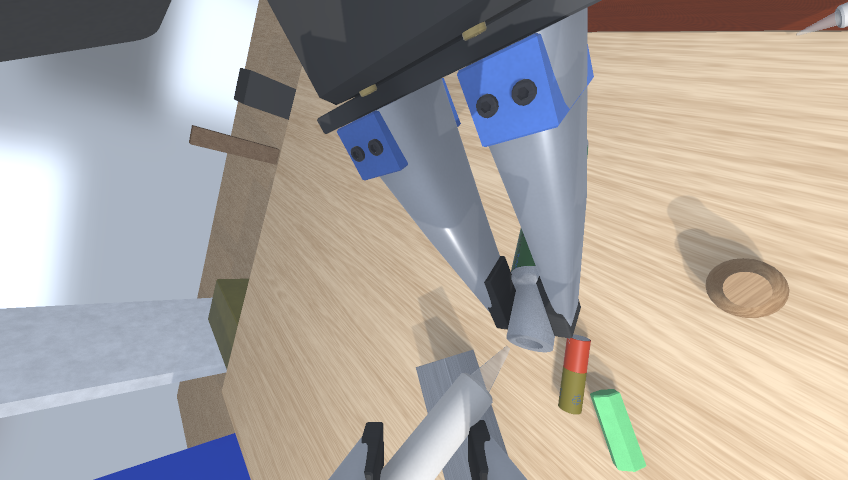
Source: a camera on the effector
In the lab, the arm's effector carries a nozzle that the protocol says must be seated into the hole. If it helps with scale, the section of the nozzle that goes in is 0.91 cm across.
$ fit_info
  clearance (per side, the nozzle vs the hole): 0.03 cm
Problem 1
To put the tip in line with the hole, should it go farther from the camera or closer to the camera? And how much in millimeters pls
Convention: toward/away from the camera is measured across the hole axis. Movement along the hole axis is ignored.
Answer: 9.1 mm closer
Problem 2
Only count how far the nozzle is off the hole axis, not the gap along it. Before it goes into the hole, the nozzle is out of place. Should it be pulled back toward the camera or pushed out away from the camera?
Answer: Pulled back
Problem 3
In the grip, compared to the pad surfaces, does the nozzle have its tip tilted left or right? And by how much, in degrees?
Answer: 44° right
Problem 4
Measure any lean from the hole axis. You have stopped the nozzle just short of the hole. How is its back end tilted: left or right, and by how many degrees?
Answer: Left, 24°
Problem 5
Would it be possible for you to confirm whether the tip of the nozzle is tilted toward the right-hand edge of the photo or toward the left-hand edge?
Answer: It is tilted toward the right-hand edge.
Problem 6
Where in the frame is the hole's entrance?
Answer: [529, 343]
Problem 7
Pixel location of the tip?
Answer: [508, 347]
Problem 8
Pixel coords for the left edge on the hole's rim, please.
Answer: [515, 339]
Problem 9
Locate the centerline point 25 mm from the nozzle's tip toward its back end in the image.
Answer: [467, 398]
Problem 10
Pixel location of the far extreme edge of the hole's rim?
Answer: [528, 347]
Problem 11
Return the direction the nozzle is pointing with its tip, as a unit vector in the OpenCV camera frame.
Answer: [0.69, -0.64, 0.34]
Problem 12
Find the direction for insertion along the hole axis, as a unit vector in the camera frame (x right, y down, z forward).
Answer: [0.32, -0.82, 0.47]
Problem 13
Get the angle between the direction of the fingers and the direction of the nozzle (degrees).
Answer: 69
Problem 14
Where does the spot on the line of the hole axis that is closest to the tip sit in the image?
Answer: [528, 346]
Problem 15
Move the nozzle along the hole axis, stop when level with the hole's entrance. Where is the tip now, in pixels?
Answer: [508, 345]
